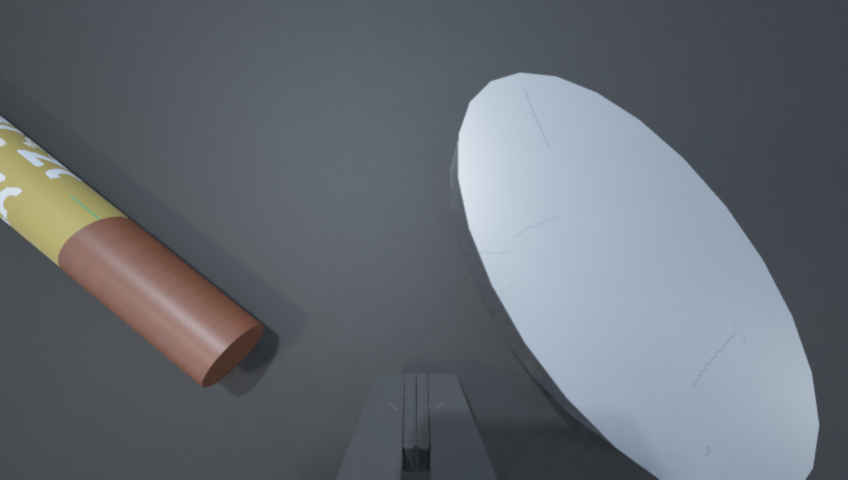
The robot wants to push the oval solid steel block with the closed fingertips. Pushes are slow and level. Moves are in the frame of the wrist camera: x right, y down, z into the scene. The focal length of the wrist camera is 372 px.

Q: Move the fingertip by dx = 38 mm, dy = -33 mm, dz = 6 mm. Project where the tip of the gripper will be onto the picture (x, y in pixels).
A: (575, 234)

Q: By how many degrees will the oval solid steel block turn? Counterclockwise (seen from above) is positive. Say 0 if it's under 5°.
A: -22

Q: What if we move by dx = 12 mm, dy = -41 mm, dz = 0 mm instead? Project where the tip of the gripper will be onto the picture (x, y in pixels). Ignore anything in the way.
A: (470, 201)
